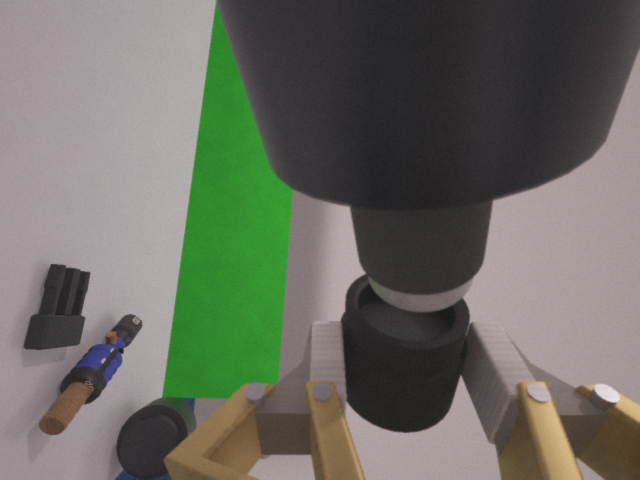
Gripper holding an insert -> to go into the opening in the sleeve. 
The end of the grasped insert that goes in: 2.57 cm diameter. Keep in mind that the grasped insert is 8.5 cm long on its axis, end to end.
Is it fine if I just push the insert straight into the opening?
Not yet. Tilt the insert's rear end 7 degrees right and 13 degrees to the far side, pivoting on its tip. Move the insert 2 mm left and 4 mm to the far side. Then push it straight in.
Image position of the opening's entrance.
x=405, y=302
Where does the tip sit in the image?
x=418, y=273
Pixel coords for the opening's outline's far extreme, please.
x=410, y=275
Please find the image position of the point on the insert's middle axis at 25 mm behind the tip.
x=417, y=191
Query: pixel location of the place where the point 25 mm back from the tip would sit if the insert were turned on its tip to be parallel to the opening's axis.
x=434, y=180
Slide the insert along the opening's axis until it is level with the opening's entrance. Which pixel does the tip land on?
x=411, y=313
